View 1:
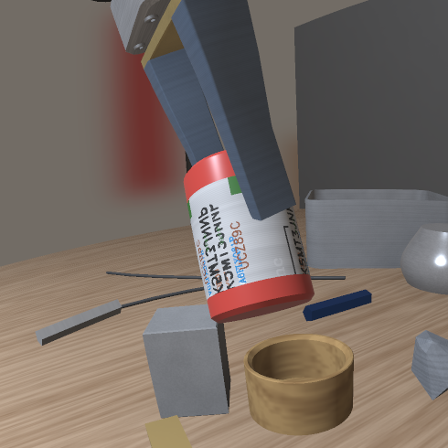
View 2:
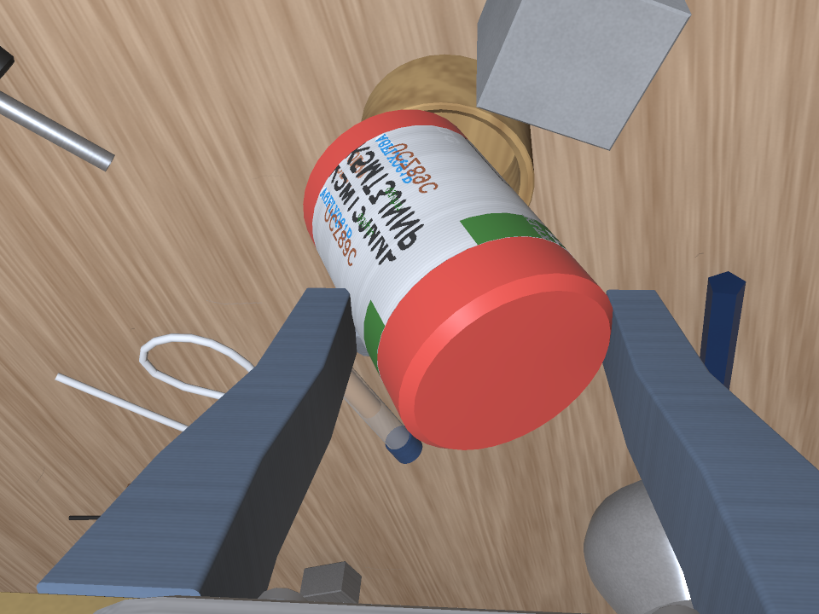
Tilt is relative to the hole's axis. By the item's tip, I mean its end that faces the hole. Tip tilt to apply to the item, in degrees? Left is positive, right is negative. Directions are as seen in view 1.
+10°
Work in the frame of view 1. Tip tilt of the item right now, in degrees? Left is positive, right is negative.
-10°
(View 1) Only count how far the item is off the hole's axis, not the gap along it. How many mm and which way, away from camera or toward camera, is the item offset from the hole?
17.4 mm toward the camera.
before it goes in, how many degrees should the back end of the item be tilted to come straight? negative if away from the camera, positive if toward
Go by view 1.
+24°
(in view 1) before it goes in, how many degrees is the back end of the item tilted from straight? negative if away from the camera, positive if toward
-24°
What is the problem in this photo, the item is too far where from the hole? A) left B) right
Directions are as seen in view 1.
A
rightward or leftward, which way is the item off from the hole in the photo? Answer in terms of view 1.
leftward
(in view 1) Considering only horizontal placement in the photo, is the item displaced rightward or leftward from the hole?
It's displaced leftward.
